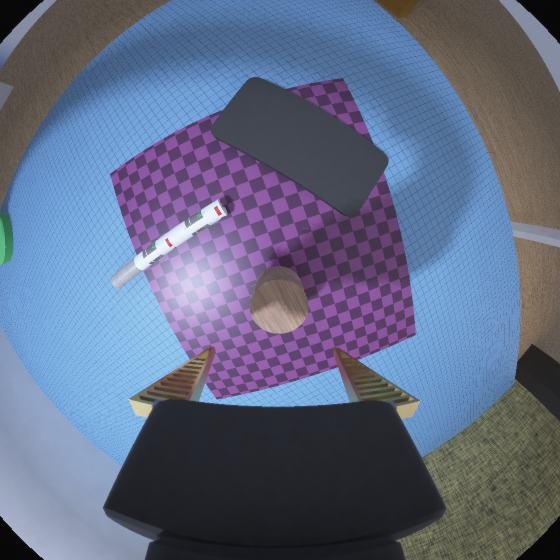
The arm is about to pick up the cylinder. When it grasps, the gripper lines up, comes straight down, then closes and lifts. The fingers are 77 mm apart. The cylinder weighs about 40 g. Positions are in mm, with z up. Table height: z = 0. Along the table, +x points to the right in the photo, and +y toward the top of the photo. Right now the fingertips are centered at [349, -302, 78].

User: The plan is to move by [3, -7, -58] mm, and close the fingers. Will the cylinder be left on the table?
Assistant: Yes.

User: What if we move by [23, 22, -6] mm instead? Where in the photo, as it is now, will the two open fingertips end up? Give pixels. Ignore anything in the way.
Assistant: [248, 315] and [367, 314]

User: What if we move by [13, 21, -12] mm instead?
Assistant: [235, 313] and [351, 313]

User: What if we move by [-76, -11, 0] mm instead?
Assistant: [126, 353] and [218, 364]

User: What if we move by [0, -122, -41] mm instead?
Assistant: [240, 419] and [311, 419]
